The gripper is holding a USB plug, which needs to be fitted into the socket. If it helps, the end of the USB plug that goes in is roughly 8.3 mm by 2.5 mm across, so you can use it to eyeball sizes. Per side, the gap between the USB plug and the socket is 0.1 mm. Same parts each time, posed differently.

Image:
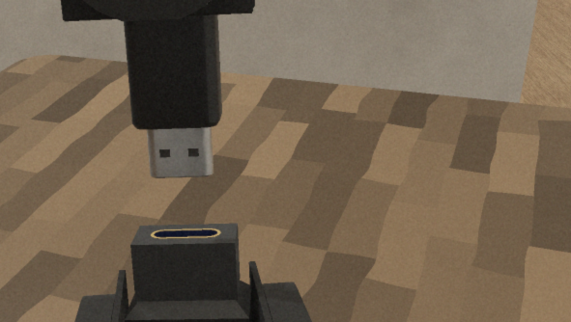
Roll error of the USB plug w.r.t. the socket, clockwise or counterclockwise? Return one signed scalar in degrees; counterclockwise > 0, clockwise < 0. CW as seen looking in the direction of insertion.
0

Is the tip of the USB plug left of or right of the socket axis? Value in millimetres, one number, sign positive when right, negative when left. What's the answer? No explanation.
0.0

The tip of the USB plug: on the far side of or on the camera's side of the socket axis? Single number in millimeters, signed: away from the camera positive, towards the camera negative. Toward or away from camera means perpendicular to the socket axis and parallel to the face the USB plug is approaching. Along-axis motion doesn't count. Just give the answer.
0.0

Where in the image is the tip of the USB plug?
(181, 175)

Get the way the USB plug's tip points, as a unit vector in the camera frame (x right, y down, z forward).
[0.05, 0.94, 0.33]

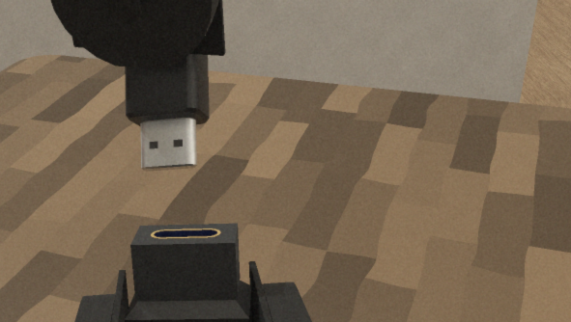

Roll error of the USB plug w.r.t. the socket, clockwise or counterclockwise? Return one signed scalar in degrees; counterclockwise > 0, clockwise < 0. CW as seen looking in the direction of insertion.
-10

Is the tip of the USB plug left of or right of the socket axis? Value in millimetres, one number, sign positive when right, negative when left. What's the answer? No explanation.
-1.7

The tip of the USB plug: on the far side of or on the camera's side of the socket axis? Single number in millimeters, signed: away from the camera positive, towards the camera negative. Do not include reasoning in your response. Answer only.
10.9

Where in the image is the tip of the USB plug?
(169, 168)

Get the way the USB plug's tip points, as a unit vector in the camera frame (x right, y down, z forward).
[0.03, 1.00, -0.09]

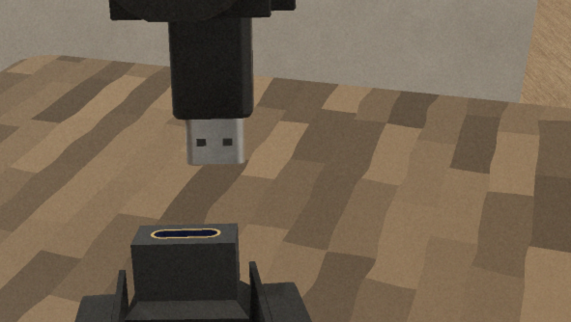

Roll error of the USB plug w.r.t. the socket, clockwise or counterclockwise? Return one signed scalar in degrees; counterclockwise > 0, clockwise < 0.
-1

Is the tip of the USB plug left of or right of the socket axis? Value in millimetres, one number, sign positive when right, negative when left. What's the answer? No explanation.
4.7

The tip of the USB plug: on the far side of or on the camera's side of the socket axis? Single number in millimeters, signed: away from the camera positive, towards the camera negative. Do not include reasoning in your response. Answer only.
9.3

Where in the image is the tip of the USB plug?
(215, 163)

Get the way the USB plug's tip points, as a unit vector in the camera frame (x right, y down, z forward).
[0.04, 0.95, 0.30]
